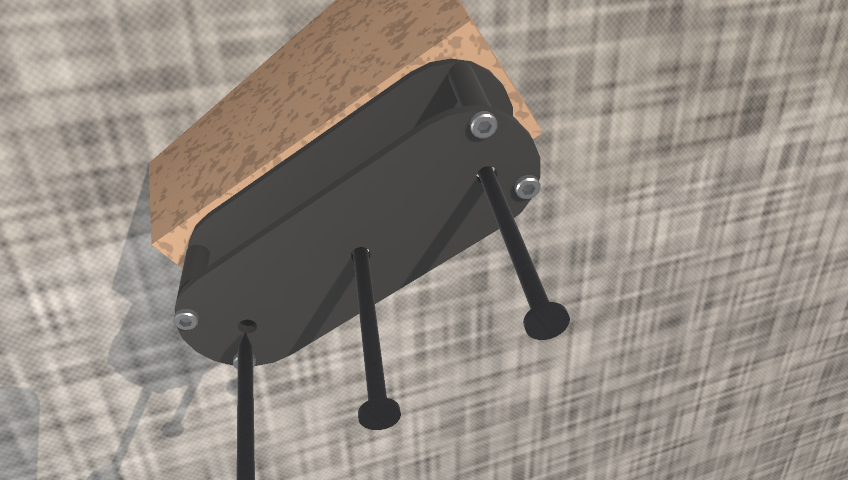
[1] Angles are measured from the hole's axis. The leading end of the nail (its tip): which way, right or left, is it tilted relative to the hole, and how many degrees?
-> Left, 3°

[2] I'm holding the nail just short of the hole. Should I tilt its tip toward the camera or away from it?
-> Toward the camera.
